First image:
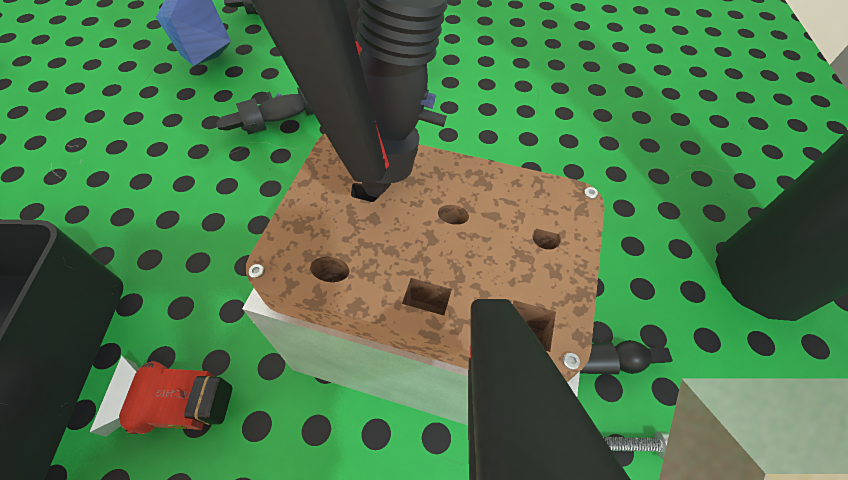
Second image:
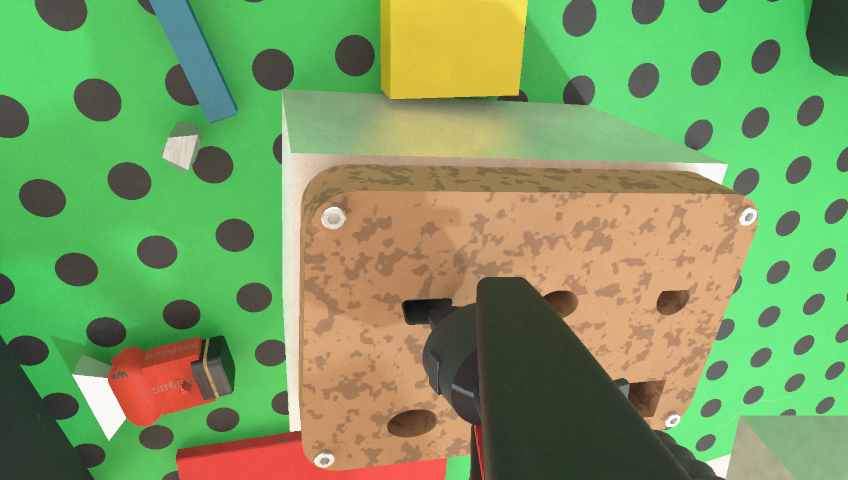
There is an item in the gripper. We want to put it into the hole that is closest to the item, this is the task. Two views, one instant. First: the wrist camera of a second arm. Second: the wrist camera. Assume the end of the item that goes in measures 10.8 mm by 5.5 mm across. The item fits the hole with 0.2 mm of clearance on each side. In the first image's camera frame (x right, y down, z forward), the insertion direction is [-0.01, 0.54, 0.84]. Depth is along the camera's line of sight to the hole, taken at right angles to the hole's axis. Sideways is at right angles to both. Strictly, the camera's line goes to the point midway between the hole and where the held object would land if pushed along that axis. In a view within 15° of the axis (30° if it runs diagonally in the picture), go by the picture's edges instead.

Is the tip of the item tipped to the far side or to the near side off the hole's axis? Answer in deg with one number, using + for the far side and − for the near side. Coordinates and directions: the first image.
-3
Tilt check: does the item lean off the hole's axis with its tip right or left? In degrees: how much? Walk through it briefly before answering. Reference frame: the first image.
Tip at [373, 193]
50 mm back along its center line: [391, 74]
If it were straight, that would be at [358, 80]
The difference has a component of 34.1 px right
At about 3.62 px/mm, that's 34.1 / 3.62 = 9.4 mm
Its tail end leans asin(9.4 / 50) = 11° that way, so its tip points left
So: left, 11°
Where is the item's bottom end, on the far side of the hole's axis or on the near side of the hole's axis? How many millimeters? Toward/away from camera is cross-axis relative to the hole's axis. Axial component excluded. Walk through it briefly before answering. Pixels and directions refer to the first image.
The first image: tip at [373, 193], hole at [365, 192]
The second image: tip at [440, 312], hole at [426, 311]
Let g be the gap along the axis, d the offset away from the first image's camera, and s the offset to the right in the first image
s ≈ 2.8 mm
In the first image it looks -0.8 mm out along the axis: 0.63 g + 0.78 d - 0.01 s = -0.8
In the second image it looks 1.6 mm out along the axis: 0.59 g - 0.81 d + 0.01 s = 1.6
Solving: g = 0.6 mm, d = -1.5 mm
So: near side, 1.5 mm
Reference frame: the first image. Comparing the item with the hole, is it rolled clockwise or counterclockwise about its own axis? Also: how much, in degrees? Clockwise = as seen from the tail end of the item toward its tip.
counterclockwise, 4°
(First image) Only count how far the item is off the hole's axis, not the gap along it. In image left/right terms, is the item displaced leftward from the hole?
No
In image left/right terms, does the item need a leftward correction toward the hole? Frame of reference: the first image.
Yes
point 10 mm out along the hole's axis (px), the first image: [362, 175]
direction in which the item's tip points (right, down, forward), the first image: [-0.19, 0.59, 0.78]
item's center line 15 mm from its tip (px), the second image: [471, 342]
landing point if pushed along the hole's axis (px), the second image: [439, 311]
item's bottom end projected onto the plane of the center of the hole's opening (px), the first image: [373, 194]
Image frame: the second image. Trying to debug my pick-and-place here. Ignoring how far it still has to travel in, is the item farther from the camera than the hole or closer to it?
Farther
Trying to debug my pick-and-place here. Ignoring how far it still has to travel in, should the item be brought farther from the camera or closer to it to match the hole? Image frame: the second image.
Closer
